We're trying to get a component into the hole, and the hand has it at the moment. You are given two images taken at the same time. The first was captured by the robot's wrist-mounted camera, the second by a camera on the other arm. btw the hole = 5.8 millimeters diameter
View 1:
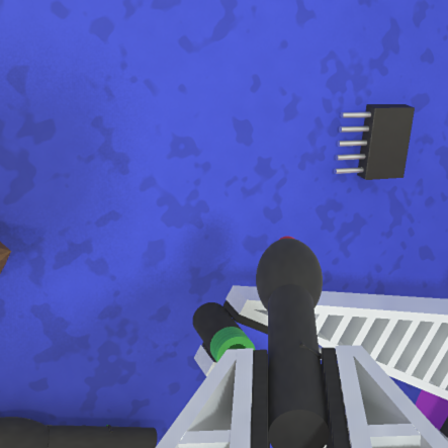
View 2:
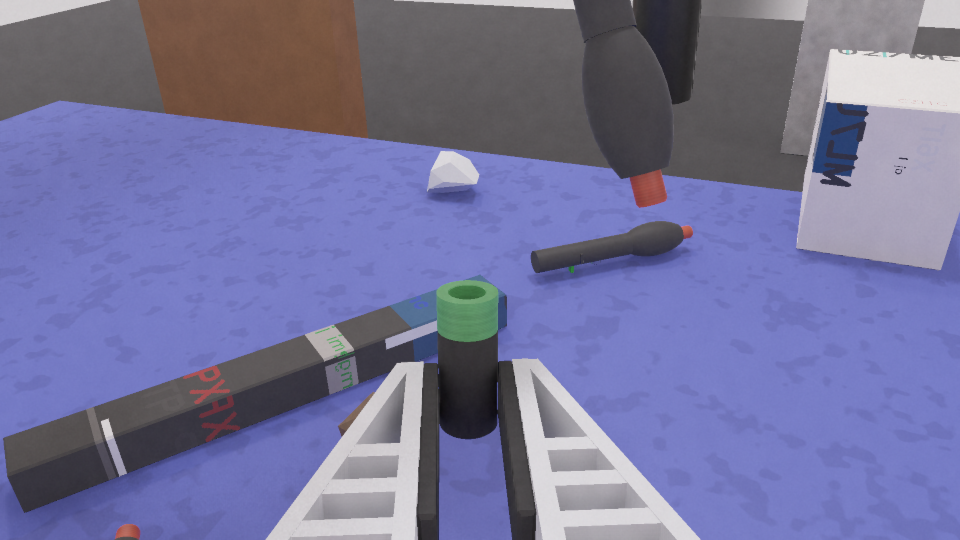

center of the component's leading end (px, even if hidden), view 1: (287, 245)
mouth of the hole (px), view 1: (236, 355)
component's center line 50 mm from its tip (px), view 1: (294, 370)
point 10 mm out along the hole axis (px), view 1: (249, 372)
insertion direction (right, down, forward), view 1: [-0.37, -0.31, 0.87]
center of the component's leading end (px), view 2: (652, 203)
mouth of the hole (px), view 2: (467, 291)
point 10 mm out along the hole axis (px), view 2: (466, 230)
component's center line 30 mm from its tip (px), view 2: (606, 19)
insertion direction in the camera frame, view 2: [0.00, 0.93, 0.36]
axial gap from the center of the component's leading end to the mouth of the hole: 11.4 mm
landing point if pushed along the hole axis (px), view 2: (647, 269)
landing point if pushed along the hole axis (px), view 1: (269, 231)
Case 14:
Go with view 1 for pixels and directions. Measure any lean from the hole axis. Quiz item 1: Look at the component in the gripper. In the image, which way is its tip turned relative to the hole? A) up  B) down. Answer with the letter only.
A
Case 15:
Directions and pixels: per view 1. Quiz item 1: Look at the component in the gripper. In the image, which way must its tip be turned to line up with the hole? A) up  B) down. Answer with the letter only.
B
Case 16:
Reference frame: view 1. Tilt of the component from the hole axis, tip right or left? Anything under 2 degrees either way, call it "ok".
right
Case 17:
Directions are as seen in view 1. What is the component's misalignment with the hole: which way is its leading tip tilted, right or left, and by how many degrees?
Right, 20 degrees
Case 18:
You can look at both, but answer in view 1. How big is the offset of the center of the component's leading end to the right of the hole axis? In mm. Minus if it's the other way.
+8.8
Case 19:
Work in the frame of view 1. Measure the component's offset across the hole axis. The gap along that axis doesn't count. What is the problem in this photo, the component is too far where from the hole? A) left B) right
B
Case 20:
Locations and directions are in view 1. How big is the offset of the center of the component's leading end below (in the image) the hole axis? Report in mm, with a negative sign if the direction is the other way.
-30.0
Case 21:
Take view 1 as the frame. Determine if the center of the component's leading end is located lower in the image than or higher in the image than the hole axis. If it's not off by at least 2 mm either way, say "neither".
higher
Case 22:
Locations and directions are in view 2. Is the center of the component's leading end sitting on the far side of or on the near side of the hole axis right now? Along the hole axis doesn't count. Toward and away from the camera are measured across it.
far side
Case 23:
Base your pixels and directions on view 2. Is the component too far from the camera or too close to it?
Too far from the camera, by 12.6 mm.
